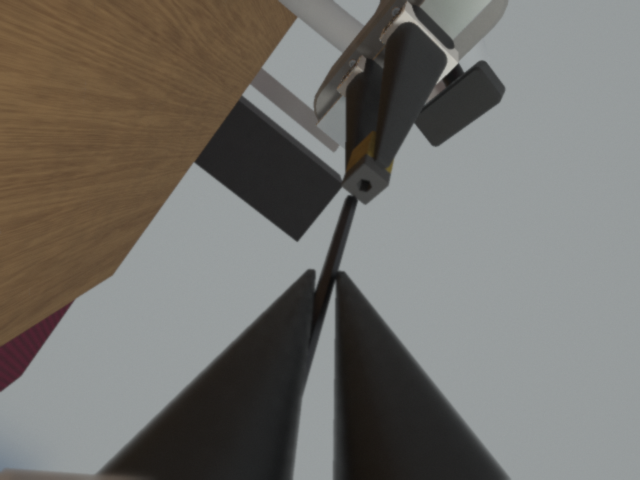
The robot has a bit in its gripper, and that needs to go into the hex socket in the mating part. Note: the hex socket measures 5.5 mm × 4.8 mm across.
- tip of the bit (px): [351, 199]
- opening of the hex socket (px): [364, 185]
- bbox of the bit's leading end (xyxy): [345, 194, 357, 204]
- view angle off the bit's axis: 36.8°
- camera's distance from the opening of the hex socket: 14.6 cm
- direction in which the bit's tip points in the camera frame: [0.23, -0.65, 0.73]
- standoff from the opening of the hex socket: 0.2 mm
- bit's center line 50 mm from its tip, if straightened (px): [318, 309]
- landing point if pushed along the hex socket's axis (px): [351, 199]
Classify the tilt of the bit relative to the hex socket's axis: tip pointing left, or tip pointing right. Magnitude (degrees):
0.0°
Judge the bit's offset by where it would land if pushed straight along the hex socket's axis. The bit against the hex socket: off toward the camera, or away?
away
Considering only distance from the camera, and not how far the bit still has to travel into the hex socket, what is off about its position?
It is too far from the camera
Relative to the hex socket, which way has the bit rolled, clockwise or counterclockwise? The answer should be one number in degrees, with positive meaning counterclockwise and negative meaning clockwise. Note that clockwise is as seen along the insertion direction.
11.0
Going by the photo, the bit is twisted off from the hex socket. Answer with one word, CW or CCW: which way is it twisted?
CCW
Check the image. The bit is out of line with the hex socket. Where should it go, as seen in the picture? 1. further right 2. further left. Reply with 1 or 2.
1
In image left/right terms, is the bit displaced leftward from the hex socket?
Yes
